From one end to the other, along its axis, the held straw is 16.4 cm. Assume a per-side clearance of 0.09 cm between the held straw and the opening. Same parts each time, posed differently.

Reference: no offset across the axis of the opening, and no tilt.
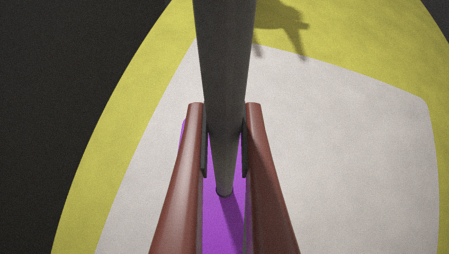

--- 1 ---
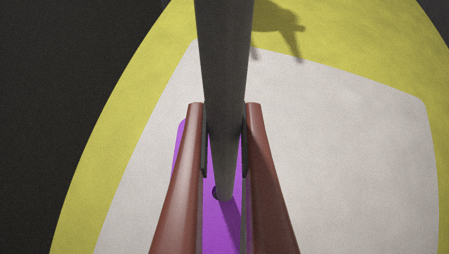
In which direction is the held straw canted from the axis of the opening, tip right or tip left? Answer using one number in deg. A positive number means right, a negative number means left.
0

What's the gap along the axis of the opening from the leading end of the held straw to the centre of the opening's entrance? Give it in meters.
Can't tell exactly when looking along the axis: about 0.0000 to 0.0130 m. A side view would help.

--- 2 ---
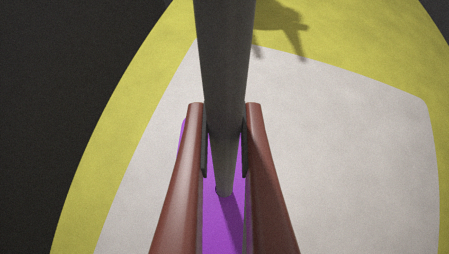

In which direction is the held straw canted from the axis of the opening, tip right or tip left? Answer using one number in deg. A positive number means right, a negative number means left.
0

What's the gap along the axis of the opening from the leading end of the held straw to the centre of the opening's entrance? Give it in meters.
Can't tell exactly when looking along the axis: about 0.0000 to 0.0130 m. A side view would help.

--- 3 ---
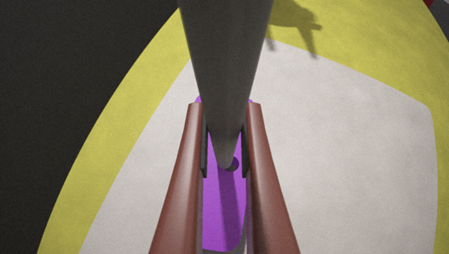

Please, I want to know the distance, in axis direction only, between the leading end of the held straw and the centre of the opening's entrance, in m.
0.0037 m

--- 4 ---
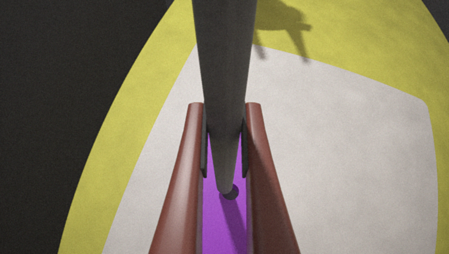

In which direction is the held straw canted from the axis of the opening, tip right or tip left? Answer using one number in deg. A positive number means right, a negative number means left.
0

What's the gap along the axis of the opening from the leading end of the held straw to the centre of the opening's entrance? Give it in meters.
Can't tell exactly when looking along the axis: about 0.0000 to 0.0180 m. A side view would help.

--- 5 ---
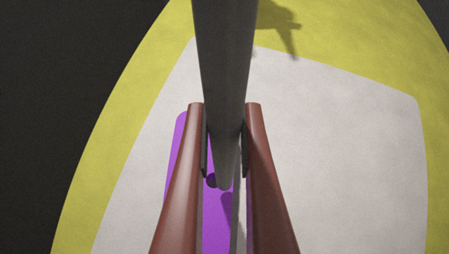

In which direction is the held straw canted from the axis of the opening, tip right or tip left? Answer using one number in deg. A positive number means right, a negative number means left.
0

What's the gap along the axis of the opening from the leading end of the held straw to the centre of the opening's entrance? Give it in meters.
Can't tell exactly when looking along the axis: about 0.0060 to 0.0240 m. A side view would help.

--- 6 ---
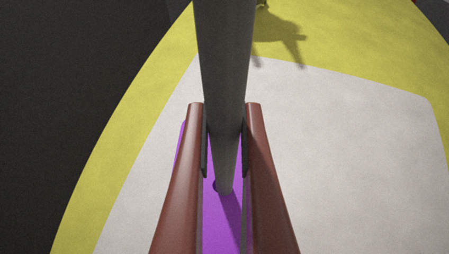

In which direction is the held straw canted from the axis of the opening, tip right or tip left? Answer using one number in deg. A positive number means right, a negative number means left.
-2

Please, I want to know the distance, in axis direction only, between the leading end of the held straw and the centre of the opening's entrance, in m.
0.0009 m

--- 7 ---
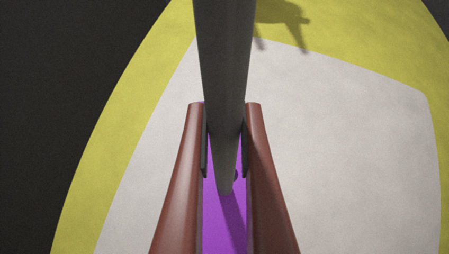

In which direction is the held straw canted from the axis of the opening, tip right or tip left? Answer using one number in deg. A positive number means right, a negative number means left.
0

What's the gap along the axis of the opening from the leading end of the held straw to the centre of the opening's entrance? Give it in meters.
Can't tell exactly from this far: about 0.0000 to 0.0110 m. A closer look would help.
